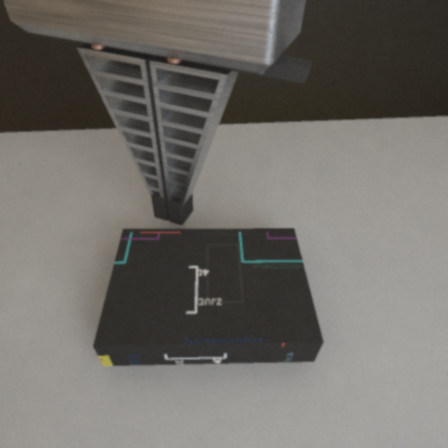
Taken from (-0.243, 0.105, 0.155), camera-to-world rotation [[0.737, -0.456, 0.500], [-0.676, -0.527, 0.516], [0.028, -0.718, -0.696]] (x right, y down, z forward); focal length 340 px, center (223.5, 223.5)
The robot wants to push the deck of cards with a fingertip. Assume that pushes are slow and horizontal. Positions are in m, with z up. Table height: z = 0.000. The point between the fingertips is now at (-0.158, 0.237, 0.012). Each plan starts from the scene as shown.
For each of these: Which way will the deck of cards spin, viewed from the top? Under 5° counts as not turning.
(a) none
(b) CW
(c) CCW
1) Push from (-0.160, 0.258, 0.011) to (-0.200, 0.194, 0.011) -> c
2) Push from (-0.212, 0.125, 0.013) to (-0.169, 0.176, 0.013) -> c
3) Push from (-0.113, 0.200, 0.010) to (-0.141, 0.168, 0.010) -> b
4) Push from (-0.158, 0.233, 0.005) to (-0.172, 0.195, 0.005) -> a
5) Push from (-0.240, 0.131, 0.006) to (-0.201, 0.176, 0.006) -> b
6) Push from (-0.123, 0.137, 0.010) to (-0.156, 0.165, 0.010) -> a
